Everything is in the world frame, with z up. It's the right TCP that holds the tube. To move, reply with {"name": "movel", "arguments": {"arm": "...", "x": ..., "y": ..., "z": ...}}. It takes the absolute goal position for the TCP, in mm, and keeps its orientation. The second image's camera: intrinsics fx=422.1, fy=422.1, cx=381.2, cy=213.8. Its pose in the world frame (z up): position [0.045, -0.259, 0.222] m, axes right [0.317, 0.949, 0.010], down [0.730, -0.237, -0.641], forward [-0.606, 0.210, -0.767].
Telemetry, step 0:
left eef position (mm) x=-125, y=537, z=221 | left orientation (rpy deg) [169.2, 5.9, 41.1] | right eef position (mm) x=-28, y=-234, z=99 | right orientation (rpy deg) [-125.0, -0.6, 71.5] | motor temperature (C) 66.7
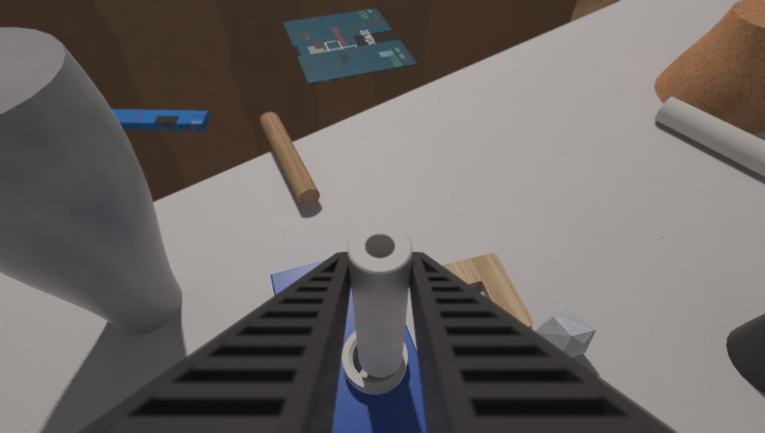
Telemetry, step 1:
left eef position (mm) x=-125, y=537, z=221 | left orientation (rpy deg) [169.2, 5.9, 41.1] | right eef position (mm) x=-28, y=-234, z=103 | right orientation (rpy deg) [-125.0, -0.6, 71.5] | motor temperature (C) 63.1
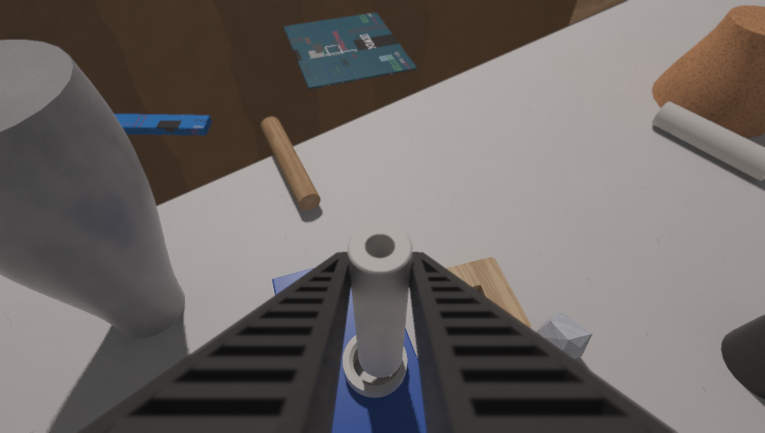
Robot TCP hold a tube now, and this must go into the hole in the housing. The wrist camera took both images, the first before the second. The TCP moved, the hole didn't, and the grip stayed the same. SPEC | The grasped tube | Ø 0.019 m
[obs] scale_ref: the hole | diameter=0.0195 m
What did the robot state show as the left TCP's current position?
x=-125, y=537, z=221
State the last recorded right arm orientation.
[-125.0, -0.6, 71.5]
